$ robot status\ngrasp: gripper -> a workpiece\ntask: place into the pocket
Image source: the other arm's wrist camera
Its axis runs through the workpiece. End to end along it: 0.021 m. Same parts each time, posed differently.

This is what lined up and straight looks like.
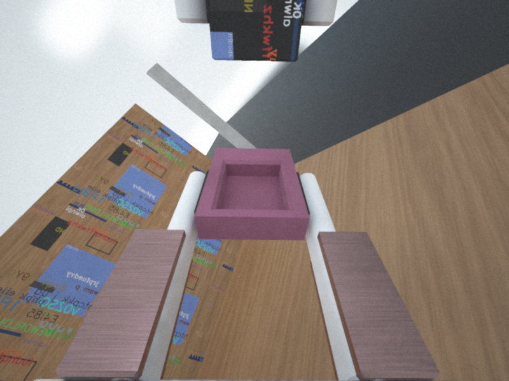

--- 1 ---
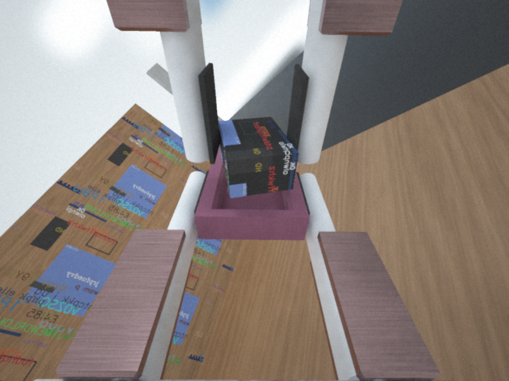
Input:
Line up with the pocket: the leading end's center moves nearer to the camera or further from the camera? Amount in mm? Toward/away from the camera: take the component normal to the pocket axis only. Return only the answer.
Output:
further, 8.1 mm

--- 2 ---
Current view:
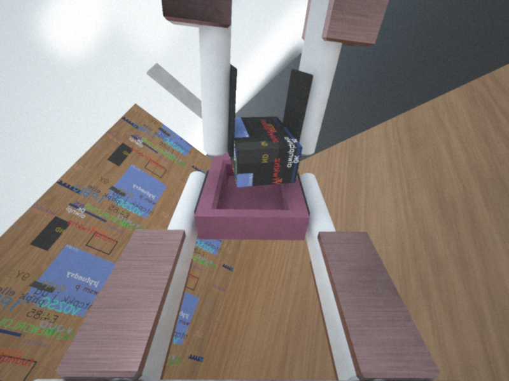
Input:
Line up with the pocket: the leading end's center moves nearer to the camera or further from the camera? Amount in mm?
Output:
nearer, 0.1 mm

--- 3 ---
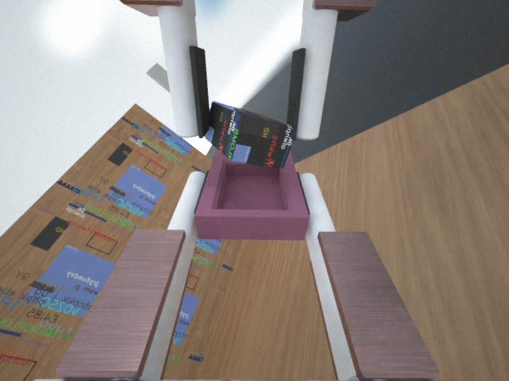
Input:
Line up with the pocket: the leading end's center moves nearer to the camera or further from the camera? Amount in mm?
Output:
further, 0.8 mm

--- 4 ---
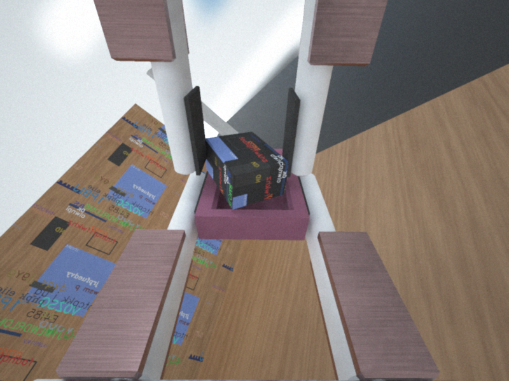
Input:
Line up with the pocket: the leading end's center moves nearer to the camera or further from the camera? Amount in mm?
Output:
further, 3.9 mm
